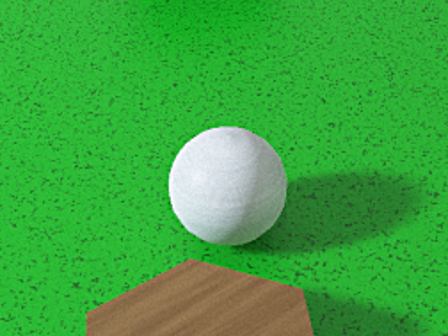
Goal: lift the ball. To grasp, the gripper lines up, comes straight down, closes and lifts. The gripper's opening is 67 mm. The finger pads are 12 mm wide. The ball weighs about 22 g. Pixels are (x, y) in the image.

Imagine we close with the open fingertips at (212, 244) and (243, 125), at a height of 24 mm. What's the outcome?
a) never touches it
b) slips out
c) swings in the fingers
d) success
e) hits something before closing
d
